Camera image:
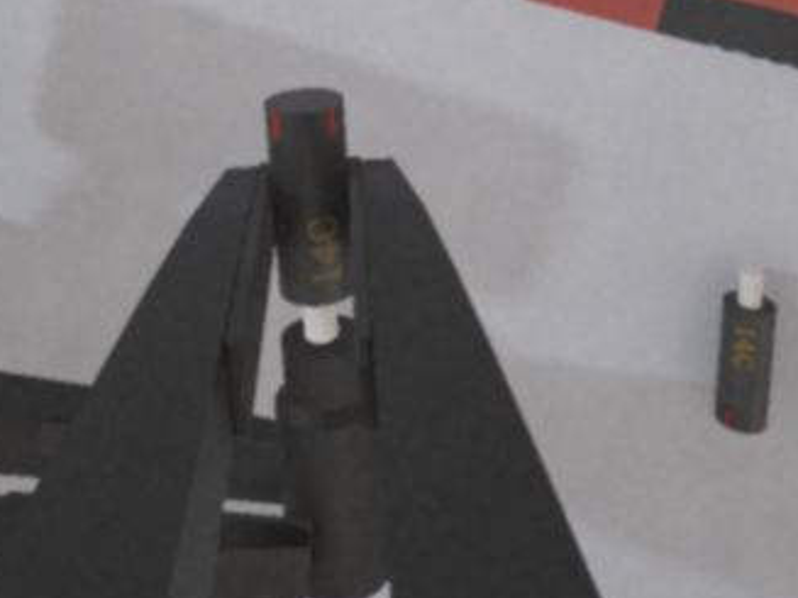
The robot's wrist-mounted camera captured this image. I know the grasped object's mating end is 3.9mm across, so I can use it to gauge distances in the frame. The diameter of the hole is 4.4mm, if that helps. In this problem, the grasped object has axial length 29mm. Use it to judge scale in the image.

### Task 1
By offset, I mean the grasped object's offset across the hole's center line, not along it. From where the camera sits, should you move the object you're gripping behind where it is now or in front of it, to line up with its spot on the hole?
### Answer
Behind
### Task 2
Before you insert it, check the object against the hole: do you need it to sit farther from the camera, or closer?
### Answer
Farther
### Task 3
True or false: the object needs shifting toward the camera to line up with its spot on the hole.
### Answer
False
